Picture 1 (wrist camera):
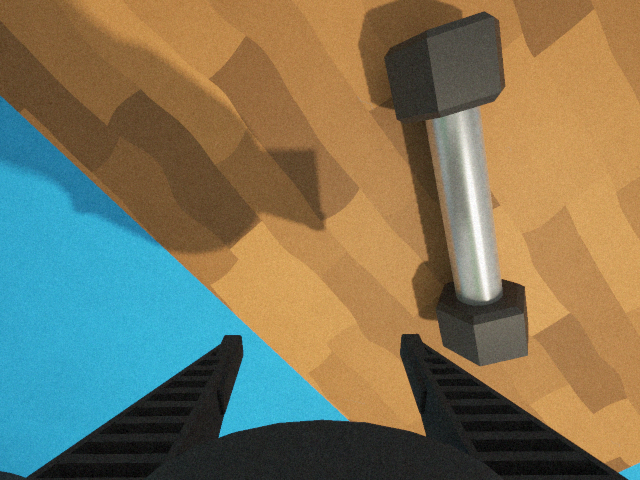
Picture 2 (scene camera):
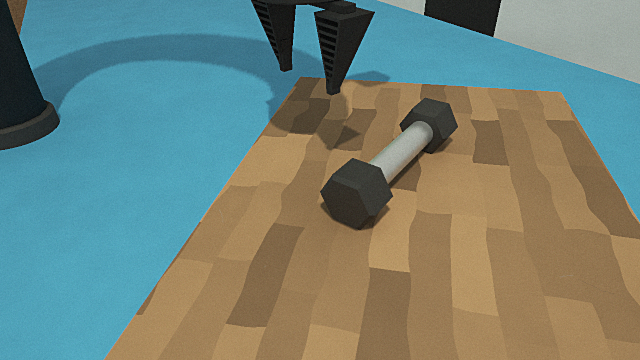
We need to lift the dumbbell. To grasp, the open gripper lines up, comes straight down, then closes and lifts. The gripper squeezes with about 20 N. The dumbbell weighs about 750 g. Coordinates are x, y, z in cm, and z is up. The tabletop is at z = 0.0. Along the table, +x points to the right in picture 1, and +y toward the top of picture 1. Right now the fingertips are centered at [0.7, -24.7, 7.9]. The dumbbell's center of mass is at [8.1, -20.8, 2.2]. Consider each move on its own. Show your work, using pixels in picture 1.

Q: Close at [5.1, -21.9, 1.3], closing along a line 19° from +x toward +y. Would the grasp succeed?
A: Open fingertips: [346, 241] and [457, 207]
Their height above the table: 1.3 cm
Way in: a finger hits the dumbbell at [477, 225].
Answer: No

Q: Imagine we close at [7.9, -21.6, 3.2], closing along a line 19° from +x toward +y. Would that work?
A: Open fingertips: [406, 249] and [531, 210]
Their height above the table: 3.2 cm
Way in: clear.
The fingers overlap it by 0.2 cm from their tips.
They meet a corner or a slope.
That's too steep for friction to hold.
Answer: No

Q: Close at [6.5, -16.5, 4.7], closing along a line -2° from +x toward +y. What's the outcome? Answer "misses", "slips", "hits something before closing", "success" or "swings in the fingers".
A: Open fingertips: [389, 120] and [544, 124]
Their height above the table: 4.7 cm
Way in: clear.
Between the pads: nothing. They close 0.4 cm short of it.
Answer: misses
